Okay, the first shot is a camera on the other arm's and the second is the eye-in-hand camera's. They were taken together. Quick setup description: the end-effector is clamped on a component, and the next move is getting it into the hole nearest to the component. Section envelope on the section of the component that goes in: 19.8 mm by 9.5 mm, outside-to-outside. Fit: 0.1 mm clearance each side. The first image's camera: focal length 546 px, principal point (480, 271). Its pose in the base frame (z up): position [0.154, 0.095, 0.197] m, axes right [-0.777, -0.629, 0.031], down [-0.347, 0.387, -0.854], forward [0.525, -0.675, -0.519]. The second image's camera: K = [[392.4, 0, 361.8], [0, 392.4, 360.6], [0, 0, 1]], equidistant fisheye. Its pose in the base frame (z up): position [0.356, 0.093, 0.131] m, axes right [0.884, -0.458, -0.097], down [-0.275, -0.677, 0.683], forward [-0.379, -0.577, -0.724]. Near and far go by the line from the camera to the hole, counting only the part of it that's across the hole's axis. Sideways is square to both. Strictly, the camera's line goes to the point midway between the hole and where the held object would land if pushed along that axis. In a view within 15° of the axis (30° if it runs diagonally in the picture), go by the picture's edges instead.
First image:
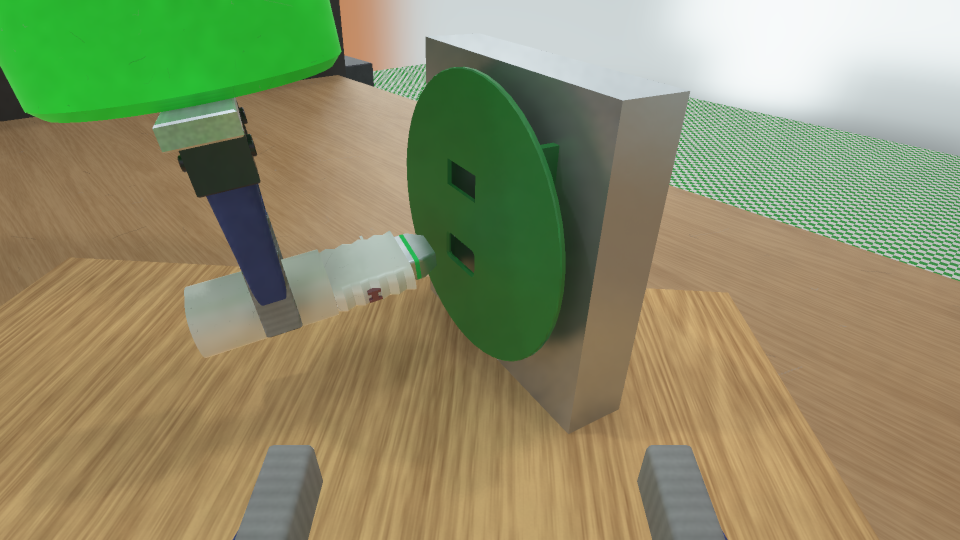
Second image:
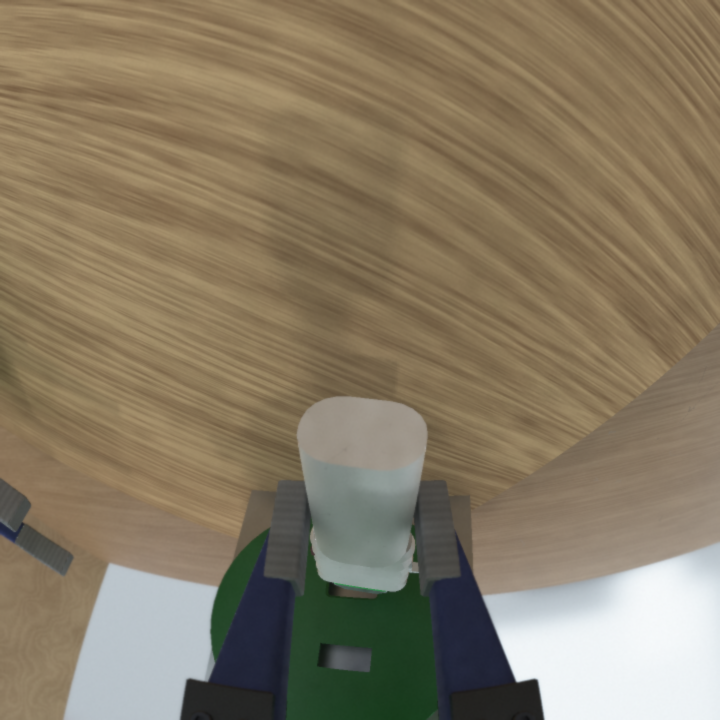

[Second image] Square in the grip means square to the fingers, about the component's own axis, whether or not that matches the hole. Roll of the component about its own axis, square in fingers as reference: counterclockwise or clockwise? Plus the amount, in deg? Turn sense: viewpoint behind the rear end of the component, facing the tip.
clockwise, 10.0 degrees

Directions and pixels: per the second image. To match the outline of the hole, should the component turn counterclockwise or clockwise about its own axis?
counterclockwise

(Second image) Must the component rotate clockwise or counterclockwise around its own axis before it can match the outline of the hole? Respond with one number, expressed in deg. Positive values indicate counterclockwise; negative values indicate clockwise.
3.9

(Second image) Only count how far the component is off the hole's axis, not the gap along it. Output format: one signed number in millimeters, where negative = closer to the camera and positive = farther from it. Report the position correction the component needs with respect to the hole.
4.4

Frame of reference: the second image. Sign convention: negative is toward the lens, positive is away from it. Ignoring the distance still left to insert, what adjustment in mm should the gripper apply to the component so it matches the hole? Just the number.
4.4

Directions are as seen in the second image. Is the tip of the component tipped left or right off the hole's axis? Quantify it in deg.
left, 10.0 degrees

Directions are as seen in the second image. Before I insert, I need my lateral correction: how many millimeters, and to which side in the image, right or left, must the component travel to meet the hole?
3.5 mm, left

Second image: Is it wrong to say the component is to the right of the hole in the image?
No

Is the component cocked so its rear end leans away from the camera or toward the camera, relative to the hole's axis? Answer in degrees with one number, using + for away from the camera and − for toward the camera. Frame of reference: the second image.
2.0

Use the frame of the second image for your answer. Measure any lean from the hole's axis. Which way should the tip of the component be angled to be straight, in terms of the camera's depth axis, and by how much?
Away from the camera, 2.0°
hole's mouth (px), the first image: (459, 253)
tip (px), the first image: (429, 250)
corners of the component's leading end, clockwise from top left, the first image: (422, 234), (435, 252), (437, 266), (424, 248)
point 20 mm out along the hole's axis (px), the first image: (413, 266)
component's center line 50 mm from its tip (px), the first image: (300, 290)
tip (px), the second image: (362, 583)
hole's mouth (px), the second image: (352, 585)
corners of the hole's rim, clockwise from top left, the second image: (330, 572), (378, 575), (376, 598), (327, 594)
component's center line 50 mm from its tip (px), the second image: (362, 518)
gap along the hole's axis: 10.4 mm
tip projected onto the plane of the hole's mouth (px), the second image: (365, 590)
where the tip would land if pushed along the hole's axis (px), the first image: (453, 244)
